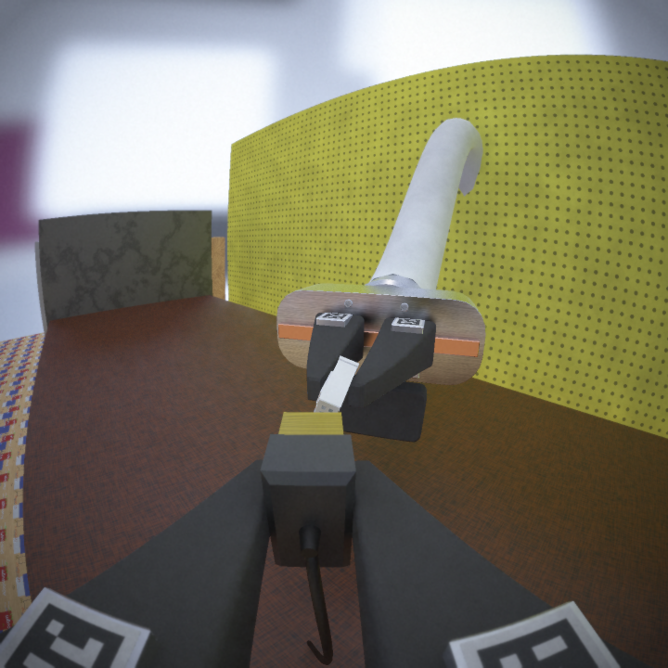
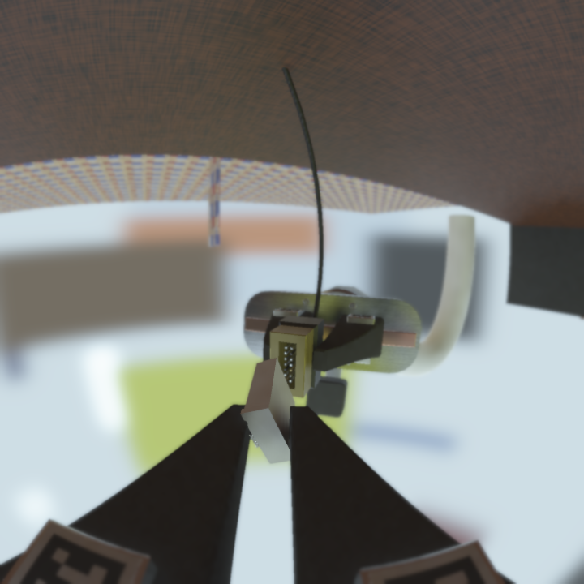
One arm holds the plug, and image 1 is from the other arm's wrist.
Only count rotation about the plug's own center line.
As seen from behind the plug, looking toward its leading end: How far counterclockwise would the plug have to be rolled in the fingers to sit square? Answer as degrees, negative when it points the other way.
-20
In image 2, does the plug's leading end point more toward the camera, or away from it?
away
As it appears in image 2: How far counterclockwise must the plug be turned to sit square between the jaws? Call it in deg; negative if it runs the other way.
-20
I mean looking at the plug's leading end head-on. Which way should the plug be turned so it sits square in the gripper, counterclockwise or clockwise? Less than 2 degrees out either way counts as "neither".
counterclockwise
